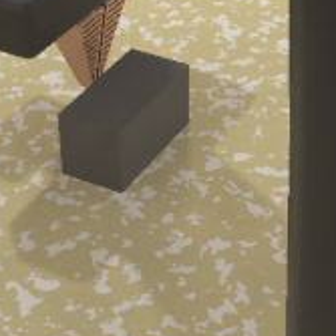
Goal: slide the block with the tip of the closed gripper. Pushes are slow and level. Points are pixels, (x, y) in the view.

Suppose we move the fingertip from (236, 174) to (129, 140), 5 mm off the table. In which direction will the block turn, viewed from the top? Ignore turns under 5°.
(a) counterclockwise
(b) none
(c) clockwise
b
